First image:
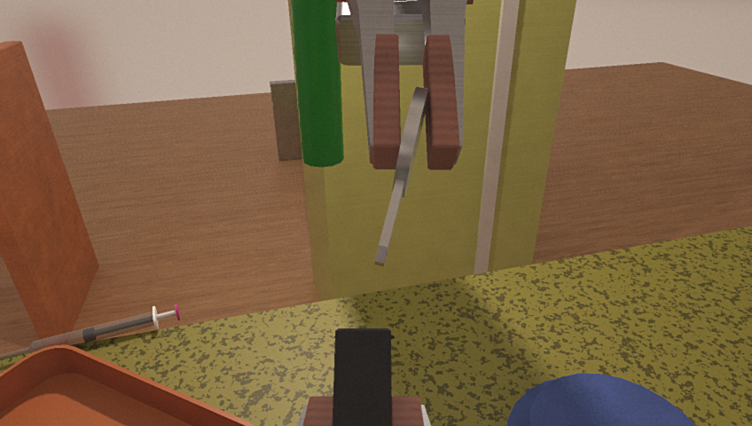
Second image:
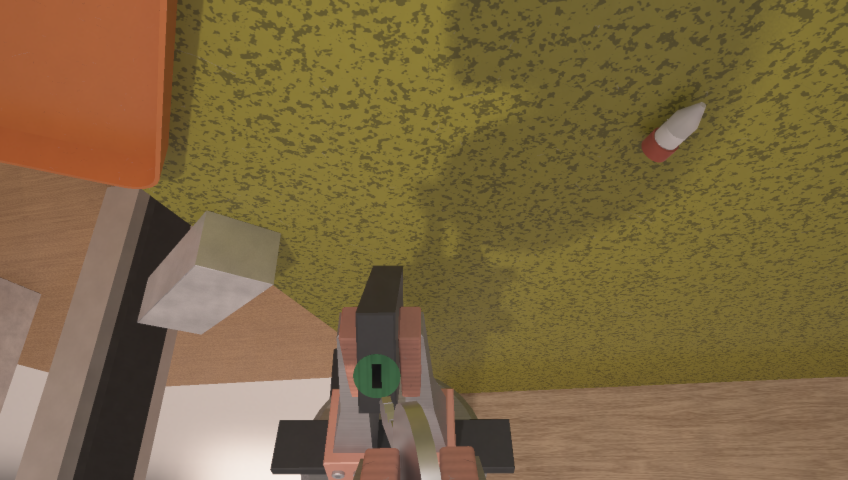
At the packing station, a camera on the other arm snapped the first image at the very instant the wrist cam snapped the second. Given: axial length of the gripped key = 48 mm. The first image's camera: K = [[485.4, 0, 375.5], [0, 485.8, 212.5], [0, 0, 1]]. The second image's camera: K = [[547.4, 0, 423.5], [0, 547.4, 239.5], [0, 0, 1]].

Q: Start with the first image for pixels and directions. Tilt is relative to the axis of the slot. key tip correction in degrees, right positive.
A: 14
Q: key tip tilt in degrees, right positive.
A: -14
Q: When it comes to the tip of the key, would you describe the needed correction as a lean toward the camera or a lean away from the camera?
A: Away
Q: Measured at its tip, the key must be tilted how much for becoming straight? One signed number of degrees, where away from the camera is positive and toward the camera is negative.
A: +4°
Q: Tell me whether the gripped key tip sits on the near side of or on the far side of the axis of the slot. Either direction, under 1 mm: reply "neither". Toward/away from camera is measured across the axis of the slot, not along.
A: neither
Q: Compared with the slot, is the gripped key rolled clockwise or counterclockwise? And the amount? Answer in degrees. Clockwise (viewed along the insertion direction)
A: Counterclockwise, 1 degree
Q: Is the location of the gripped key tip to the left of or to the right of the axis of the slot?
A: Right
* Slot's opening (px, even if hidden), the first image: (364, 337)
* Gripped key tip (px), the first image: (379, 264)
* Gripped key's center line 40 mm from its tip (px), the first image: (415, 123)
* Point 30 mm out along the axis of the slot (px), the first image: (365, 205)
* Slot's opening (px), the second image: (376, 376)
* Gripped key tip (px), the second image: (384, 404)
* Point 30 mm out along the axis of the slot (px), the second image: (364, 439)
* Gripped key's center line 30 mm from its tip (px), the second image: (411, 471)
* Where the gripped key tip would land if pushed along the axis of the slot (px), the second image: (388, 375)
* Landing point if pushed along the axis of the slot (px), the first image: (379, 337)
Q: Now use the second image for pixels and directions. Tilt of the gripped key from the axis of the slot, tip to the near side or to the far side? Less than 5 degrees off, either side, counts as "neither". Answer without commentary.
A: Far side
